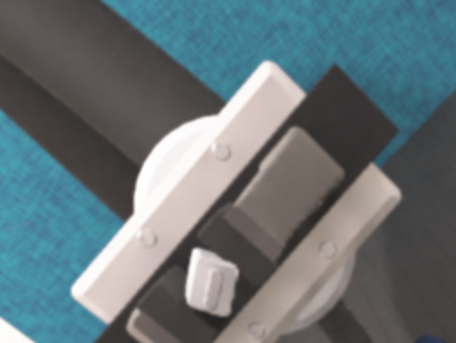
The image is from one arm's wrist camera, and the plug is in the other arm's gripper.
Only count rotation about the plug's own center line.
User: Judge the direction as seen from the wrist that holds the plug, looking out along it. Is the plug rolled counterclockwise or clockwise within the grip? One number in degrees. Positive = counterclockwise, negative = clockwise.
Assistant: -26
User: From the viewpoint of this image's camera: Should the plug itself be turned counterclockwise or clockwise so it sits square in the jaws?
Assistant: Clockwise
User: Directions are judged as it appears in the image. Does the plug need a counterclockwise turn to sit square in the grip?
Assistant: No
